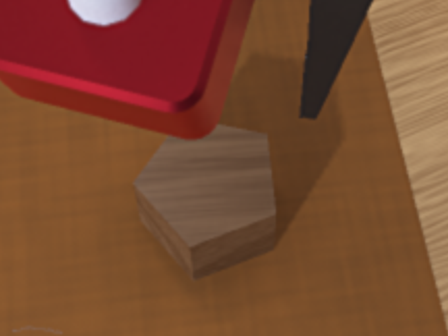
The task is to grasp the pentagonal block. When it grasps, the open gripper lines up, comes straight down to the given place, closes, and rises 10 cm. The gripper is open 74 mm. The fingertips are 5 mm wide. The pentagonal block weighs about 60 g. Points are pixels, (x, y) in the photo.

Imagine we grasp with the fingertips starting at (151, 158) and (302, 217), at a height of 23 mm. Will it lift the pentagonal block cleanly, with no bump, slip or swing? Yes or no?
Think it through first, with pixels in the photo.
Way in: clear.
The fingers overlap it by 14 mm from their tips.
Width at the pads: 56 mm
Once gripped, the pads press on it about 20° from head-on.
Weight: about 60 g
Center of mass: (210, 197), 5 mm horizontally from the middle of where it's gripped
The pads can hold that.
Answer: Yes
